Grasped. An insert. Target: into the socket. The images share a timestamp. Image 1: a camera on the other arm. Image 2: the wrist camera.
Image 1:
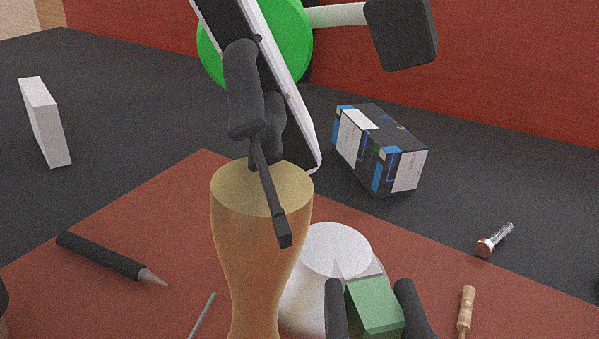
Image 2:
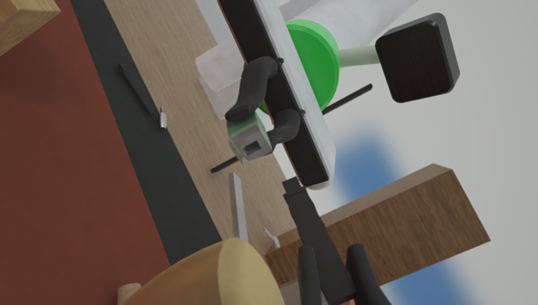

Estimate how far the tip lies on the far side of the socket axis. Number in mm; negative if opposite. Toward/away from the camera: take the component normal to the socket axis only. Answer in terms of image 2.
16.3
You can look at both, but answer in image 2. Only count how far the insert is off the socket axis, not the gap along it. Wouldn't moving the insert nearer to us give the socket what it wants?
Yes
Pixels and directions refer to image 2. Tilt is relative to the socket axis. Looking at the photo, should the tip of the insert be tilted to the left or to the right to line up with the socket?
To the right.
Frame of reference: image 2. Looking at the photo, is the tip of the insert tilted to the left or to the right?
To the left.
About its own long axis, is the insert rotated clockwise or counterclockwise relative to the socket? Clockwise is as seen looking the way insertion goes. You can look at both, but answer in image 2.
clockwise
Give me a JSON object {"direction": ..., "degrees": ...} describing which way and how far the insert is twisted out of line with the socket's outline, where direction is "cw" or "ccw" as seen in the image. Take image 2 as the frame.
{"direction": "cw", "degrees": 8}
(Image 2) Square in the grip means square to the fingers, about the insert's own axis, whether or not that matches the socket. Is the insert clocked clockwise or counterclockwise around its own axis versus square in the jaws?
counterclockwise
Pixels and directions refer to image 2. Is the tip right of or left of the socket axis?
right
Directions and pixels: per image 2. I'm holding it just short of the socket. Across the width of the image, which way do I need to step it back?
To the left.
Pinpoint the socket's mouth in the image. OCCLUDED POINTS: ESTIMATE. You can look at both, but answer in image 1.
[350, 268]
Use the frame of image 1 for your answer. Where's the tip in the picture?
[285, 241]
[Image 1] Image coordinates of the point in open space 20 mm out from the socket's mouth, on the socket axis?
[329, 221]
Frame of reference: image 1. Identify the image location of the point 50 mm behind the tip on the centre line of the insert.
[253, 139]
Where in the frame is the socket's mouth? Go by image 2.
[251, 148]
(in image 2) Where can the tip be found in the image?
[290, 182]
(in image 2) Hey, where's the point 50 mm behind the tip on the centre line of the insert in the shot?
[333, 277]
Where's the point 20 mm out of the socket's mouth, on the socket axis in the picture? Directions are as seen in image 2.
[258, 176]
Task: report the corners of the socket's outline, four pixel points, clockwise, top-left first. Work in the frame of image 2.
[241, 148], [256, 140], [261, 148], [246, 156]
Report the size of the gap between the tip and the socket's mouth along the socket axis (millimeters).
8.1 mm
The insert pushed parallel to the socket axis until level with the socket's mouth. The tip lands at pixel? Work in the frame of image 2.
[286, 171]
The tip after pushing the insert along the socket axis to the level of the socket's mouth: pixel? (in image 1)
[292, 263]
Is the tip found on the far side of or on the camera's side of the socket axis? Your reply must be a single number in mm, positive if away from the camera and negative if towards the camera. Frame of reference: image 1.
-12.9
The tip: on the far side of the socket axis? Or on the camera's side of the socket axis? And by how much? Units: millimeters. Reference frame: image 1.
camera's side, 12.9 mm
